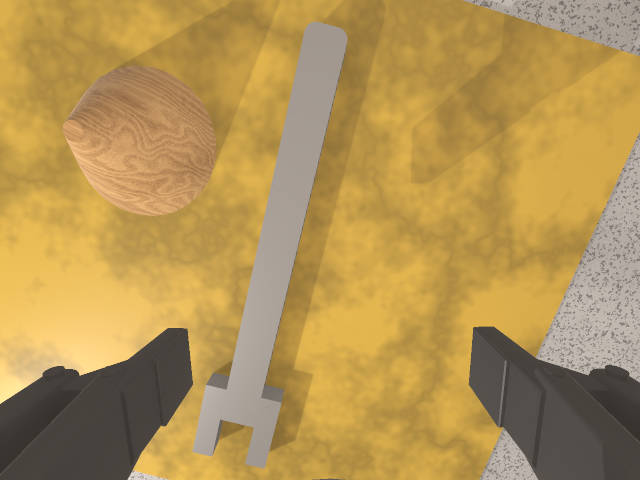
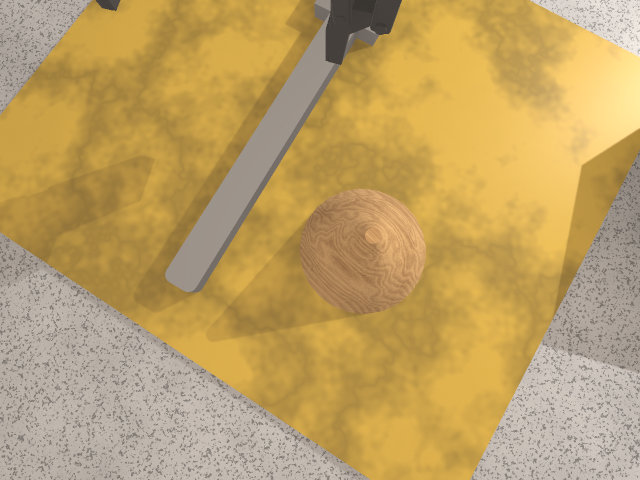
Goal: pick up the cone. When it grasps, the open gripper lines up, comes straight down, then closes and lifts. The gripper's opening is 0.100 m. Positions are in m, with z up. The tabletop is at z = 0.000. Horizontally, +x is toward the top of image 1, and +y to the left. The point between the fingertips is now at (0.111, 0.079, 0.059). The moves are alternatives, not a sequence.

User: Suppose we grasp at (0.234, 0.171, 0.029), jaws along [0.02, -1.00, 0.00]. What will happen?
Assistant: The fingers miss it, and close on air.

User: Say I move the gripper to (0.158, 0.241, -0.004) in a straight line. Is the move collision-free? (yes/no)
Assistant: no
